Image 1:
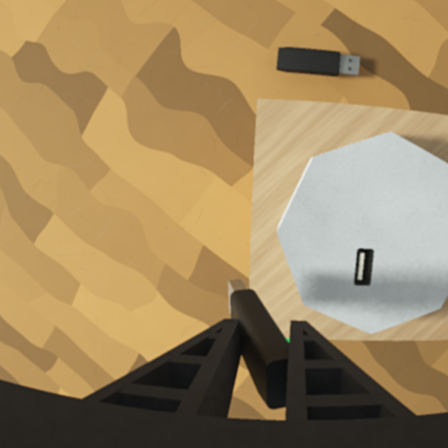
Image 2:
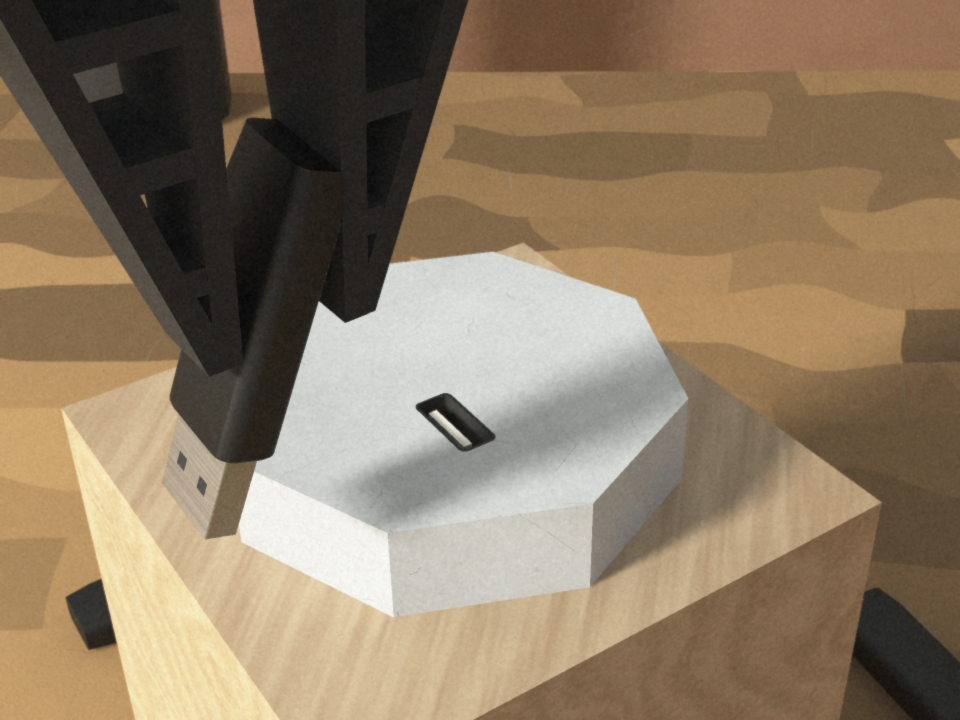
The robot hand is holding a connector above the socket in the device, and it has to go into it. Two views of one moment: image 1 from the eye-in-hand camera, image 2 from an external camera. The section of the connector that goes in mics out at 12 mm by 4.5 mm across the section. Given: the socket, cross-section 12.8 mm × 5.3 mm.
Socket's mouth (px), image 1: x=363, y=267
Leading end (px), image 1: x=235, y=296
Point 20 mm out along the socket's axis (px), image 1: x=374, y=285
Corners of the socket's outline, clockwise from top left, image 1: x=358, y=249, x=373, y=249, x=369, y=284, x=354, y=284
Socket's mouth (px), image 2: x=454, y=421
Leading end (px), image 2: x=198, y=509
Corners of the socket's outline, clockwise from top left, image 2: x=416, y=406, x=446, y=394, x=494, y=437, x=463, y=450
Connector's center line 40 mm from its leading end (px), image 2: x=277, y=218
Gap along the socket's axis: 11 mm
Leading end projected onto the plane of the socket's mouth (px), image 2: x=209, y=575
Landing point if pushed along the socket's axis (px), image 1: x=240, y=285
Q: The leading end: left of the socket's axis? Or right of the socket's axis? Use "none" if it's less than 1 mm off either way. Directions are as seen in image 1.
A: Left
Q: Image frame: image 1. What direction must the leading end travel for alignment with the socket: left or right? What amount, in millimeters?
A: Right, 44 mm
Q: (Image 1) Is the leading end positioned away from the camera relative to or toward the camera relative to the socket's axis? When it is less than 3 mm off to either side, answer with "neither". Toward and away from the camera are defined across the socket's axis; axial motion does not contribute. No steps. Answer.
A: Away
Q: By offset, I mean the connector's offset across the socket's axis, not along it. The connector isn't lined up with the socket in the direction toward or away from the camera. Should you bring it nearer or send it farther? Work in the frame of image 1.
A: Nearer
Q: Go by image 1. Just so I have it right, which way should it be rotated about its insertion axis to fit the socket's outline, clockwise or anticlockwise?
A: Clockwise
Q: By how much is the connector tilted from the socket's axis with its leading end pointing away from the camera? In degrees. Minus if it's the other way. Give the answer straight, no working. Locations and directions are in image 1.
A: -5
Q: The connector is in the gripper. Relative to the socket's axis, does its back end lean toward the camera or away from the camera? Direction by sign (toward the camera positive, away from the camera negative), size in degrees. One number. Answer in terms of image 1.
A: -5
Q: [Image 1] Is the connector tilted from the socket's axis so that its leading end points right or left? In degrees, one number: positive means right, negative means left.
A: -20
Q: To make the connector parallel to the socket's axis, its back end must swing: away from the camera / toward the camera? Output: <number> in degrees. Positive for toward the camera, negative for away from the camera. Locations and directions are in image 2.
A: 6
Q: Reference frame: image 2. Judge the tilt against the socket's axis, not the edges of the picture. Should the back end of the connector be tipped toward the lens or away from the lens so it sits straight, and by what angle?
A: Toward the lens, 6°
